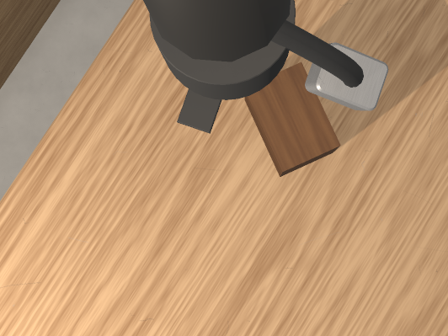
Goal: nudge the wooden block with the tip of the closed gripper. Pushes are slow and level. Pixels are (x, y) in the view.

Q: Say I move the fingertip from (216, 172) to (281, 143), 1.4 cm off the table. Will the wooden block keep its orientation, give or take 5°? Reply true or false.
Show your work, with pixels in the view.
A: In the view, it goes mostly right.
The center of mass is at (290, 121).
The push's line passes below the center of mass.
Pushing right, below the center of mass, turns it counterclockwise.
Answer: false
